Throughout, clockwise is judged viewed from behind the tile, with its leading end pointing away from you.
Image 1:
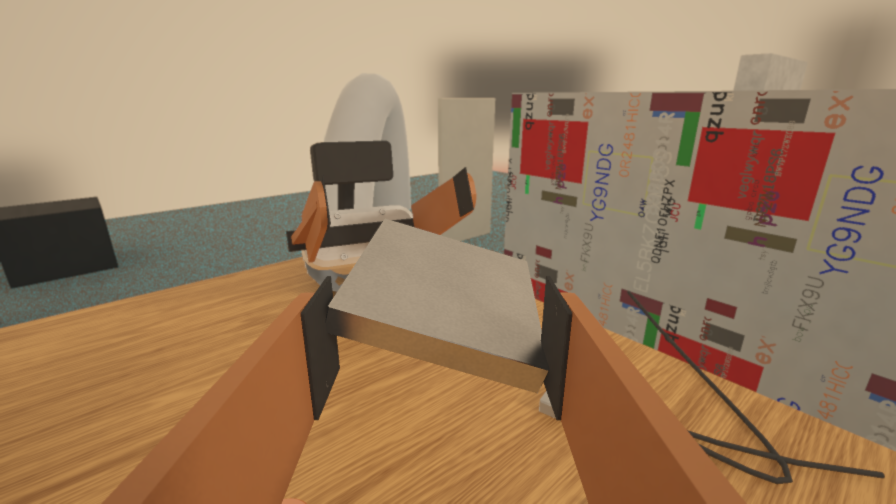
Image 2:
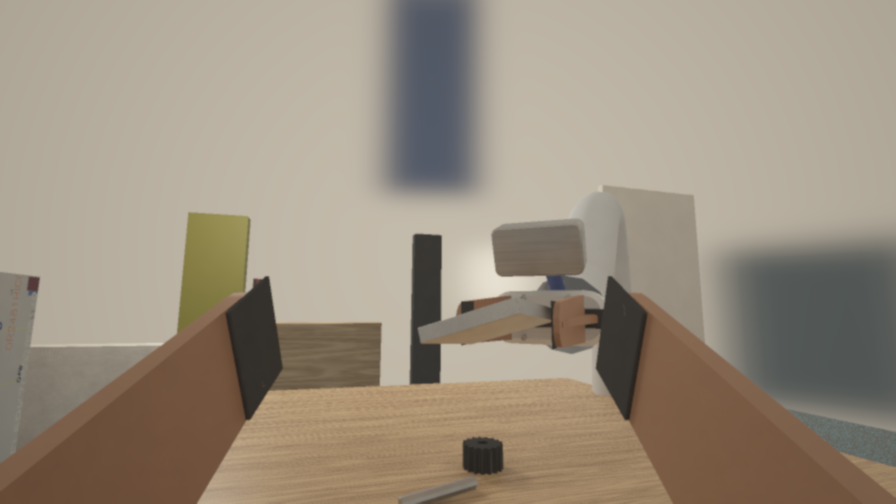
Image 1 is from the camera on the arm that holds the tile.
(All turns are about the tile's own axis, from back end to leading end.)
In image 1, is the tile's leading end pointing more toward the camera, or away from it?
Away

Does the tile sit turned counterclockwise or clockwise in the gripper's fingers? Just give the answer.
Clockwise
